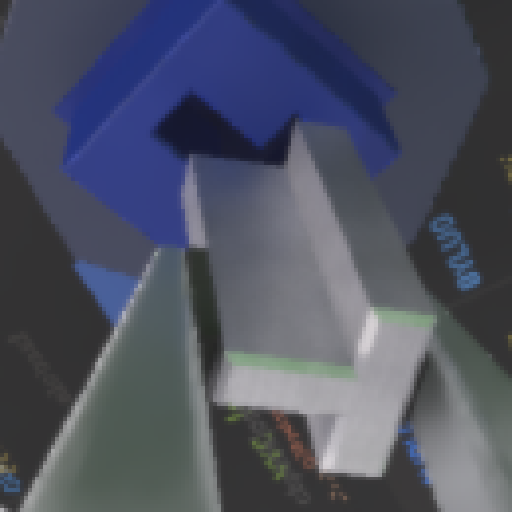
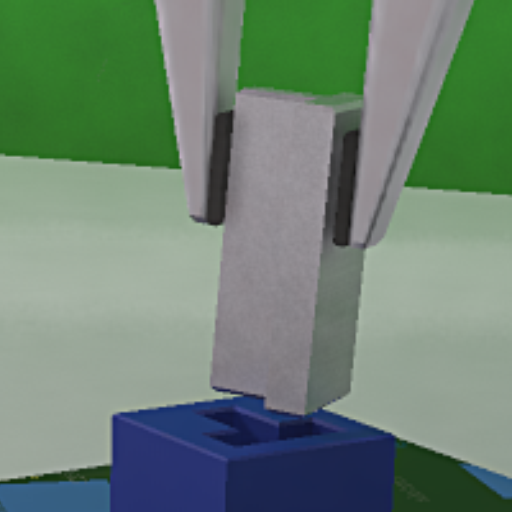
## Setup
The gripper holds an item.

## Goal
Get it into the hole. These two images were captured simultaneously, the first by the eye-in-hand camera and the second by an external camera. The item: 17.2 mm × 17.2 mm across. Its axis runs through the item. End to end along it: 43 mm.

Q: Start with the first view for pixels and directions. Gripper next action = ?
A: Tilt the item's back end 3 degrees left, pivoting on its tip. Turn it 31 degrees clockwise, as seen from its back end. Shift the item 2.7 mm left and 1.2 mm to the near side. Then guide it straight in.
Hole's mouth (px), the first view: [232, 161]
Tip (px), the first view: [257, 181]
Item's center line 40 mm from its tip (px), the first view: [311, 371]
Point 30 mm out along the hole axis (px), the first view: [244, 286]
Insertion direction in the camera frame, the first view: [0.07, -0.52, 0.85]
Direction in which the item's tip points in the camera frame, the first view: [0.01, -0.51, 0.86]
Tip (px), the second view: [271, 398]
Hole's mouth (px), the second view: [252, 423]
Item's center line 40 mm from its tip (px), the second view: [298, 119]
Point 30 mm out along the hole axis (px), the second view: [259, 216]
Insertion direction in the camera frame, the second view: [-0.01, 0.97, 0.26]
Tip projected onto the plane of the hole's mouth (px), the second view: [270, 426]
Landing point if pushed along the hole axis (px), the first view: [255, 167]
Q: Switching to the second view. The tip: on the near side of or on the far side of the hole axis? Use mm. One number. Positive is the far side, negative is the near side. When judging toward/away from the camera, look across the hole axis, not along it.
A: -1.4
